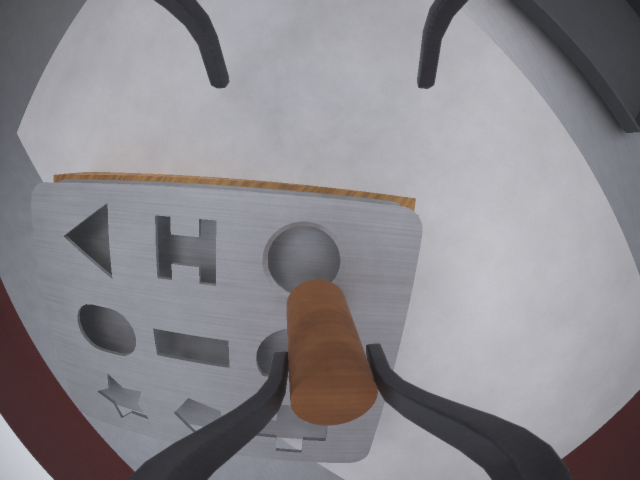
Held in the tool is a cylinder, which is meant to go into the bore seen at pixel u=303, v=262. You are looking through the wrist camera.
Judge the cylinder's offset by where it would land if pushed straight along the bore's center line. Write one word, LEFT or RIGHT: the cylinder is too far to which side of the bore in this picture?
RIGHT
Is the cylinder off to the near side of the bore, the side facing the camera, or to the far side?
far
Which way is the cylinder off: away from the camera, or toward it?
away
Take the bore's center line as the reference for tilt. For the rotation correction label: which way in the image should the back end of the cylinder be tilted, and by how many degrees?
Left, 4.8°
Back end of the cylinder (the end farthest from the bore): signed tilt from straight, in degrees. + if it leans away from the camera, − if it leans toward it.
6.6°
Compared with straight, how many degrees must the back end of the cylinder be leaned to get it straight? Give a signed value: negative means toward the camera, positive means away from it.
-6.6°
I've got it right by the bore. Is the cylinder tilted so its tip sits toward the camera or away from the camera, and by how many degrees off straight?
Tip toward the camera, 6.6°
